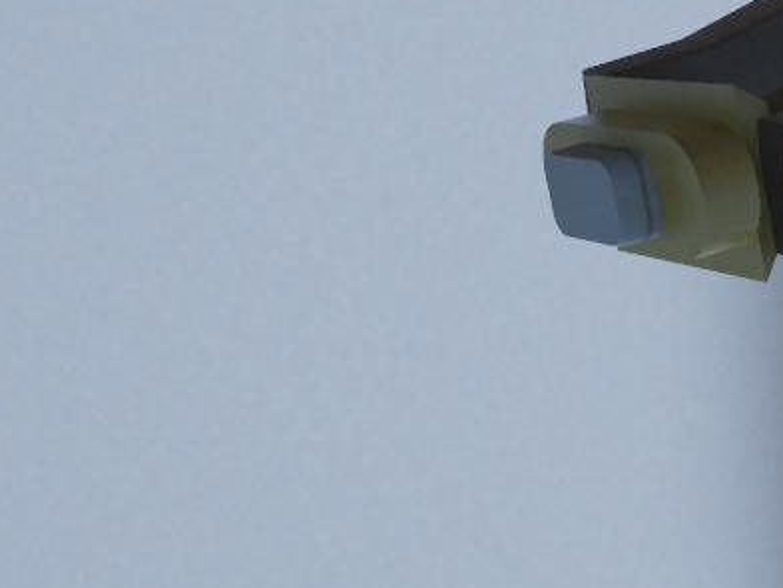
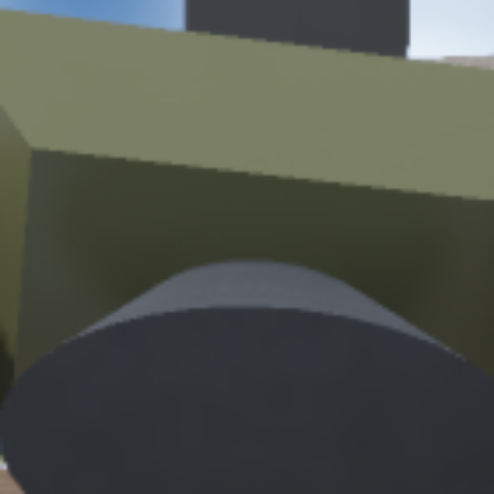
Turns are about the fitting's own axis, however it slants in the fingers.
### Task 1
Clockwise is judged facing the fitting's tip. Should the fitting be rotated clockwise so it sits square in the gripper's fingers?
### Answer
yes
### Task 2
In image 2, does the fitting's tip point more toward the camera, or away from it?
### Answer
away
